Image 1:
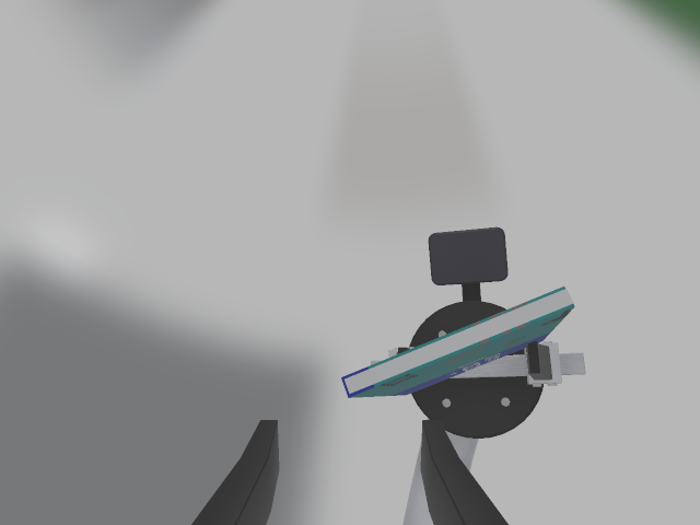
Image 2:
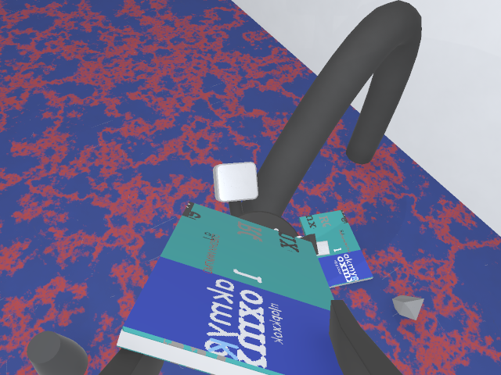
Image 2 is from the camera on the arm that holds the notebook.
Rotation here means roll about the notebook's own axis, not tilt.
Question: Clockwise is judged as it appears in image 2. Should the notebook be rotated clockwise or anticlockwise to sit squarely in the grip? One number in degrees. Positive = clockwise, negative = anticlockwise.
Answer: -19
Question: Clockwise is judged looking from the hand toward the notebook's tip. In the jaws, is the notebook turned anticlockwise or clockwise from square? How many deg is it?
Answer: Clockwise, 19 deg
